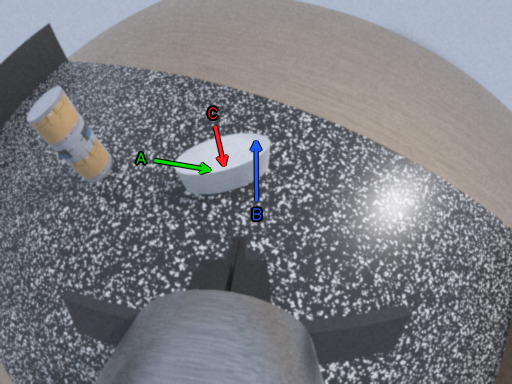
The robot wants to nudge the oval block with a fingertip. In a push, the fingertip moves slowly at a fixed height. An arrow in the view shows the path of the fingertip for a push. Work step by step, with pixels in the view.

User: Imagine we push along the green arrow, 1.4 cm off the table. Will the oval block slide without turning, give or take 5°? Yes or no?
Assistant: Center of mass: [224, 164]
Path: [155, 160] to [209, 169]
Looking along the push, its line passes 0.6 cm right of the center of mass.
Pushing on the right turns it counterclockwise.
Answer: No
